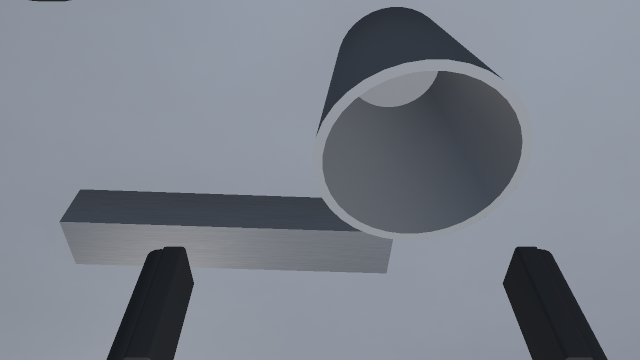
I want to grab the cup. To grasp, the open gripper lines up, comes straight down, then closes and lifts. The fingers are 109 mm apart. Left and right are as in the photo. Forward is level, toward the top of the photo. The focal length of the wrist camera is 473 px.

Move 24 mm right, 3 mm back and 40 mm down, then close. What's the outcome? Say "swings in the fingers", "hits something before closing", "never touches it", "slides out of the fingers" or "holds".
slides out of the fingers

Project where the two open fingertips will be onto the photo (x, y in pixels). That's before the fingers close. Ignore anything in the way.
(270, 196) and (534, 196)
